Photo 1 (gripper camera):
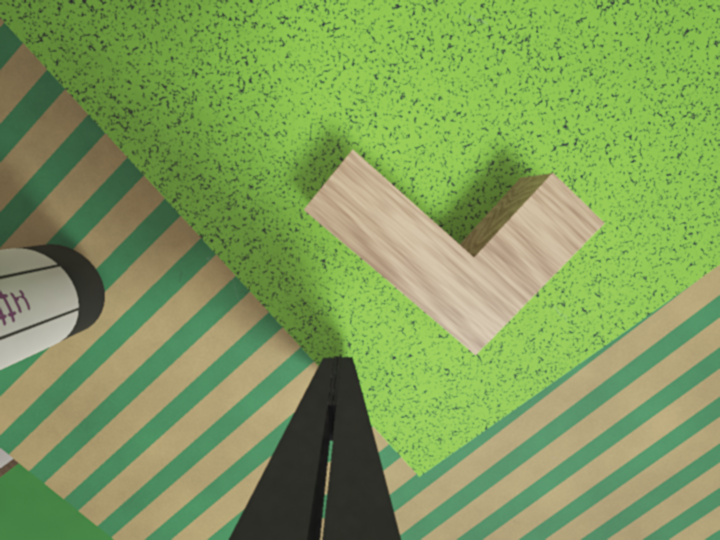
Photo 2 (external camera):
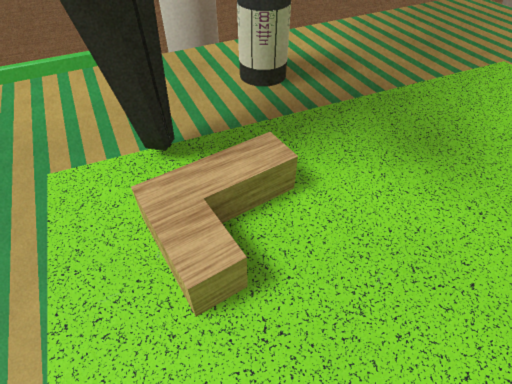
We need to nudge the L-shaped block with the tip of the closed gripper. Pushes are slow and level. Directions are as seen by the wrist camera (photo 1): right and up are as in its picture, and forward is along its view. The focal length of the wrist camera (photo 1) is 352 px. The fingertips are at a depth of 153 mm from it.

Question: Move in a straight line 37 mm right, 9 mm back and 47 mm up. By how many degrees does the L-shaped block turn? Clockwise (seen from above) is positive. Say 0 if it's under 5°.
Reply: 0

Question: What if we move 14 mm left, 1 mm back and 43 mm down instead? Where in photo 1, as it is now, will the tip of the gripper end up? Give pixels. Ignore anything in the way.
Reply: (306, 471)

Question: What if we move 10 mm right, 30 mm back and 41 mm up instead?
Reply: (362, 276)
